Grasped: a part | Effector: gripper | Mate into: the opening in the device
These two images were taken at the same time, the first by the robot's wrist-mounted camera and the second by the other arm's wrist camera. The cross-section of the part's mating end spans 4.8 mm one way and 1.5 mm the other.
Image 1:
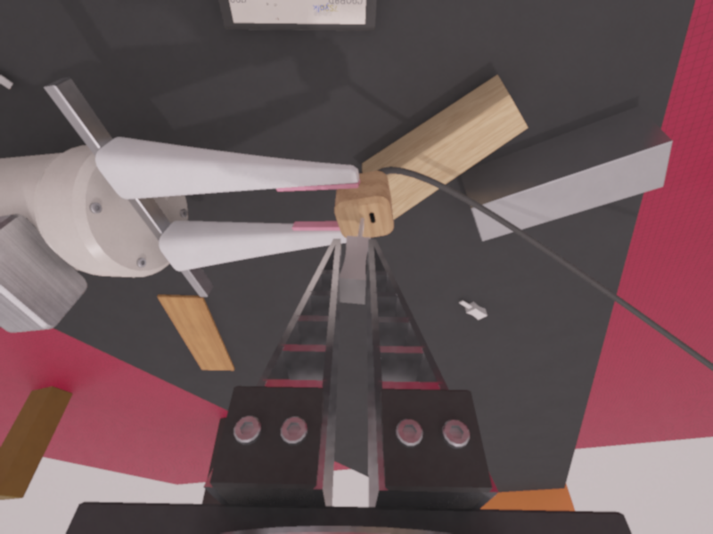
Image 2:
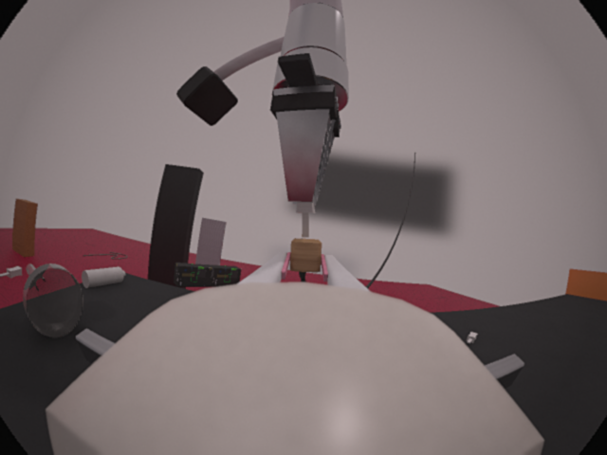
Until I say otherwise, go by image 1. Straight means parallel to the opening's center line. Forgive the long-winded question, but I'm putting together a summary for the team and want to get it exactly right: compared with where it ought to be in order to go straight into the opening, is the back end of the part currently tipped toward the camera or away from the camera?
Toward
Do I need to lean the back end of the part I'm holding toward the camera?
No.
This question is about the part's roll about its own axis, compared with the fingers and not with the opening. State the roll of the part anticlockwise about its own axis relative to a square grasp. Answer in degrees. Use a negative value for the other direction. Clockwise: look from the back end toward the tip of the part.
0
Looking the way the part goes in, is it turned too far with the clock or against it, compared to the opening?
With it
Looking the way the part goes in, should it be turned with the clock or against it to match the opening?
Against it
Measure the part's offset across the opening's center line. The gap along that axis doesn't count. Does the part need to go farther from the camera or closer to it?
Closer to the camera, by 1 mm.
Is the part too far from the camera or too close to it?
Too far from the camera, by 1 mm.
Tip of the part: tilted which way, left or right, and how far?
5° to the right
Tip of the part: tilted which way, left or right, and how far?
5° to the right
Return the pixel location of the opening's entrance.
(372, 217)
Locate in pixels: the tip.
(362, 222)
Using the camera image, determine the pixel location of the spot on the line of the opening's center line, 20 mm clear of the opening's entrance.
(372, 252)
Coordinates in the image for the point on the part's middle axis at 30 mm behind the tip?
(354, 276)
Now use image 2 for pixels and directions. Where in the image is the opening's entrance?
(304, 238)
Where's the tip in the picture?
(305, 237)
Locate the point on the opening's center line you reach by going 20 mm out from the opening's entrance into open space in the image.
(305, 209)
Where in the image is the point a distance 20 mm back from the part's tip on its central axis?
(305, 206)
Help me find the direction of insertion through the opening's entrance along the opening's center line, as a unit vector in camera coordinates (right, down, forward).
[-0.05, 1.00, -0.02]
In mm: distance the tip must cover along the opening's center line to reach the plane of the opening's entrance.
1 mm
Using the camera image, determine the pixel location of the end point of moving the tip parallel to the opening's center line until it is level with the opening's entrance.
(305, 238)
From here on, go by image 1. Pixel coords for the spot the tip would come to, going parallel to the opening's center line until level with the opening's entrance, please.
(362, 220)
